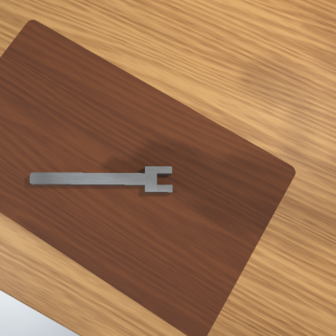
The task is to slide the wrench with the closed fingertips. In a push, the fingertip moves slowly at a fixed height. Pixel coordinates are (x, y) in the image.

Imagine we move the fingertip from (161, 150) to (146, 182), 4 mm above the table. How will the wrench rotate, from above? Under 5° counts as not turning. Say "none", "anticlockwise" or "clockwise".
clockwise
